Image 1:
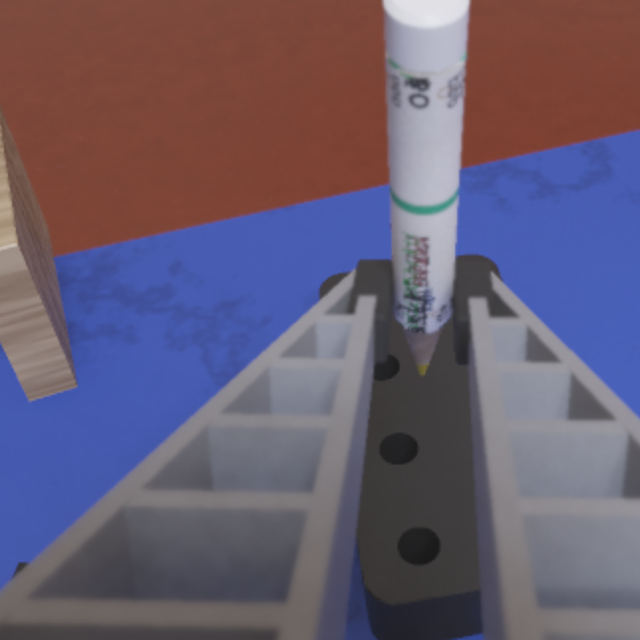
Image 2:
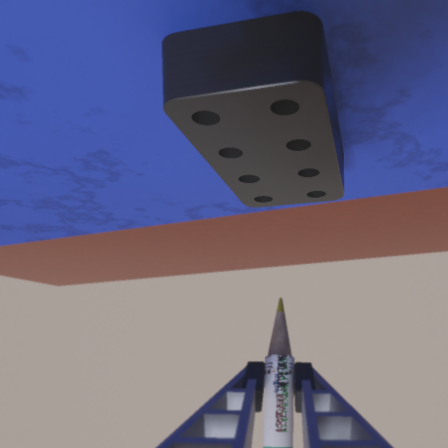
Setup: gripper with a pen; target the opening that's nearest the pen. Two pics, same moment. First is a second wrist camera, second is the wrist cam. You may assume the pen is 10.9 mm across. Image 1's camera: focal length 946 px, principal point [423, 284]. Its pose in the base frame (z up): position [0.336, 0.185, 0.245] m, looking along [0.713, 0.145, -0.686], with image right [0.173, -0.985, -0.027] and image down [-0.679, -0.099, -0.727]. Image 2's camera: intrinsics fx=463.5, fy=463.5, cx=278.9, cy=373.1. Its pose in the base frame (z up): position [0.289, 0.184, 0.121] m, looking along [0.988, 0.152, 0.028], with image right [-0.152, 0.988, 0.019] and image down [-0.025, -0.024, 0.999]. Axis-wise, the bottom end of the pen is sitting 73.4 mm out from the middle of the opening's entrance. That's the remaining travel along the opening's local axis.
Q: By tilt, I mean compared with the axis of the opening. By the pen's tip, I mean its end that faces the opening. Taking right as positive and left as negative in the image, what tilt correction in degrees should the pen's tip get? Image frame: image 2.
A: -2°
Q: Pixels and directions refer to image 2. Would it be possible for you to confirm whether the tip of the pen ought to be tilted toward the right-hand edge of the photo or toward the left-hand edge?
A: It ought to be tilted toward the left-hand edge.
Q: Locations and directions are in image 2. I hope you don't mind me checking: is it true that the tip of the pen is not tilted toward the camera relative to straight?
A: Yes
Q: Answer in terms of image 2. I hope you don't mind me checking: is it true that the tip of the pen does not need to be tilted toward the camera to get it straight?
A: No
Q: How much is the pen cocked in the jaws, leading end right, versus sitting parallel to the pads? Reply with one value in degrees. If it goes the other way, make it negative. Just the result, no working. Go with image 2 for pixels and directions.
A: 0
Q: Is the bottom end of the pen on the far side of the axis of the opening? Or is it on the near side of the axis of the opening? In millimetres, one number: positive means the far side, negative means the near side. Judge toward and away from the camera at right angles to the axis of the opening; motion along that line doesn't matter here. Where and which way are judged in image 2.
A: -5
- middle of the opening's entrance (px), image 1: [419, 545]
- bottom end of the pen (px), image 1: [422, 373]
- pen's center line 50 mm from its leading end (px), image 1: [423, 212]
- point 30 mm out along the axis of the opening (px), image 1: [415, 478]
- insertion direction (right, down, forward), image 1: [0.03, 0.73, 0.69]
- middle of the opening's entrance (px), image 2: [284, 107]
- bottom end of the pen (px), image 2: [280, 298]
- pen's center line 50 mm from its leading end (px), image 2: [278, 431]
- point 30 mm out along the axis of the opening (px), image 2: [286, 186]
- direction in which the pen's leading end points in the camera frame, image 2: [0.02, -0.99, 0.14]
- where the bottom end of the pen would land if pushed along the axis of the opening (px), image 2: [277, 101]
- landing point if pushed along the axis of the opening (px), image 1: [430, 561]
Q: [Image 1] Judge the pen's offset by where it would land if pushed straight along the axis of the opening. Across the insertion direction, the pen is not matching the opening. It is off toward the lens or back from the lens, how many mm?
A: Toward the lens, 5 mm.
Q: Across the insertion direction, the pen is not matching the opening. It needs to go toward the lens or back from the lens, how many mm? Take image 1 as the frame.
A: Back from the lens, 5 mm.
